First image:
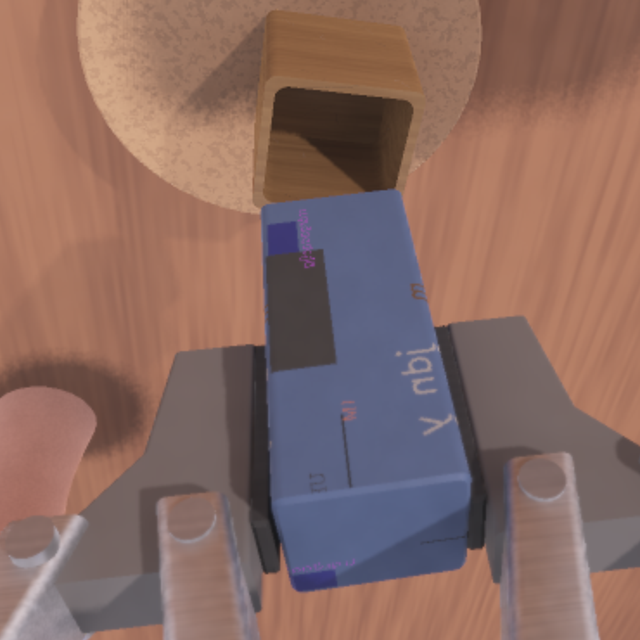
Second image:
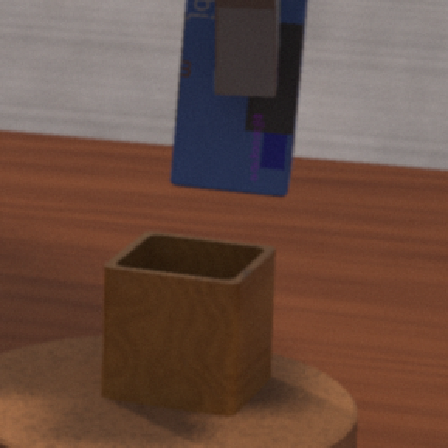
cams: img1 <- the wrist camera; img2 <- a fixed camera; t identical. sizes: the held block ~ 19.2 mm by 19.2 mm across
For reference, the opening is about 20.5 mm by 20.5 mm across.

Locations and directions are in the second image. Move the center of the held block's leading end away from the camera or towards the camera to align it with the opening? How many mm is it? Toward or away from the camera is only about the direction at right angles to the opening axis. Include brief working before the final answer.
The second image: tip at [231, 178], opening at [190, 256]
The first image: tip at [335, 246], opening at [336, 153]
Let g be the gap along the axis, d the offset away from the second image's camera, and s the offset to the right in the second image
s ≈ 6.3 mm
In the second image it looks 13.2 mm out along the axis: 0.96 g + 0.29 d = 13.2
In the first image it looks -1.6 mm across the axis (right is positive): 1.0 d + 0.04 s = -1.6
Solving: g = 14.3 mm, d = -1.9 mm
So: Away, 1.9 mm
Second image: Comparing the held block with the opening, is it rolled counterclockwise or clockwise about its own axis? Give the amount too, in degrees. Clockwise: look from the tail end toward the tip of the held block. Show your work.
Across its tip, its midline runs from [176, 172] to [286, 184]
Matched to the opening, that would run from [179, 169] to [284, 187]
So it's rolled about 13° counterclockwise
So: Counterclockwise, 13 degrees
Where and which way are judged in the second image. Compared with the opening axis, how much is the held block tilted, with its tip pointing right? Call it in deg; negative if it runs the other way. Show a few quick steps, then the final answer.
Tip at [231, 178]
10 mm back along its center line: [236, 120]
If it were straight, that would be at [233, 120]
The difference has a component of 3.4 px right
At about 6.09 px/mm, that's 3.4 / 6.09 = 0.6 mm
Its tail end leans asin(0.6 / 10) = 3° that way, so its tip points left
So: -3
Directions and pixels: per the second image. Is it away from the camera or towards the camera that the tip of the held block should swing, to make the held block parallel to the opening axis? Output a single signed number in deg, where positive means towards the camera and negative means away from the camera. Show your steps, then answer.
If it were straight, the held block would be seen about 75° from end-on
It's seen about 76° from end-on
Its tail end leans 76 - 75 = 1° away from the camera, so its tip points towards the camera
So: -1
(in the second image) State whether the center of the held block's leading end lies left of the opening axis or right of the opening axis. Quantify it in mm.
Right, 6.3 mm
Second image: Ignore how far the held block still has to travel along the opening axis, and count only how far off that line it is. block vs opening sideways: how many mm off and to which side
6.3 mm, right
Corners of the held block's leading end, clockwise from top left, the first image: [263, 205], [397, 189], [400, 283], [280, 298]
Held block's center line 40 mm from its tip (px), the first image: [371, 500]
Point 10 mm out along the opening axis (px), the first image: [340, 191]
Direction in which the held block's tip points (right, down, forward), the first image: [-0.13, -0.65, 0.75]
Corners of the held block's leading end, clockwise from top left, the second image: [180, 160], [288, 171], [284, 197], [172, 185]
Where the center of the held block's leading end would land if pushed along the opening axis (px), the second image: [228, 261]
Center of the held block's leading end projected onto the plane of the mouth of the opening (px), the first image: [330, 188]
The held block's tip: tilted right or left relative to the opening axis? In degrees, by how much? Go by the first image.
Left, 1 degree
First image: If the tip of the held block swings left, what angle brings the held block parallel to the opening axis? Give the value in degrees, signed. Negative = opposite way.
-1
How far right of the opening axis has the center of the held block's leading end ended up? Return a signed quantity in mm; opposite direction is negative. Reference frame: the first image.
-1.5
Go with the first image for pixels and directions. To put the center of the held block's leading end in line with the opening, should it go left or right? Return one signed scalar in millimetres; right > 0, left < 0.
+1.5
